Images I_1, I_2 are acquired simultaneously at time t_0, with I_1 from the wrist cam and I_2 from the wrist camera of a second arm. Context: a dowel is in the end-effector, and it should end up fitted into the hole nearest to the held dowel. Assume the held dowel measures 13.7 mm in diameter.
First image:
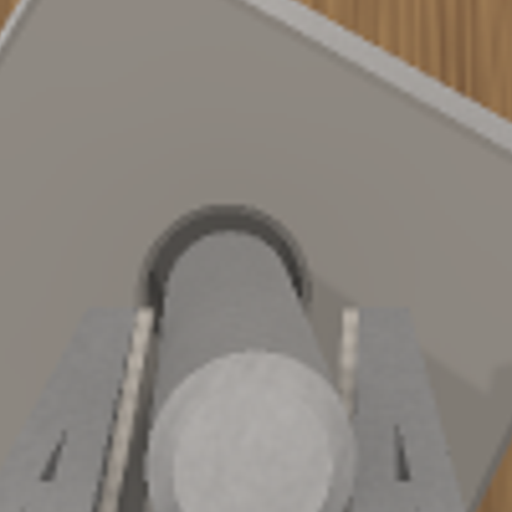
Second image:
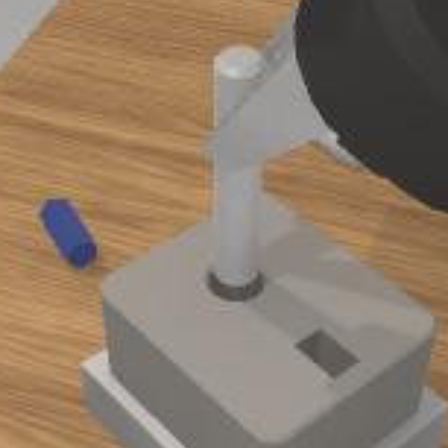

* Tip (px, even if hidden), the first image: [228, 294]
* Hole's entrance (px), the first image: [224, 294]
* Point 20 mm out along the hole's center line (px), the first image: [227, 321]
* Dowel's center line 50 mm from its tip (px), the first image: [240, 380]
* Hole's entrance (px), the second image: [236, 279]
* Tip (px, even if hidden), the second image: [236, 274]
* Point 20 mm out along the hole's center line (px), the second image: [237, 232]
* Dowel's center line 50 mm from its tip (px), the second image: [238, 147]
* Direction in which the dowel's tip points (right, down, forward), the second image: [0.02, 0.68, 0.73]
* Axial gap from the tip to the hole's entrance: 1.7 mm
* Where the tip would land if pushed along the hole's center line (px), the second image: [236, 278]
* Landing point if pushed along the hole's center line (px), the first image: [227, 292]
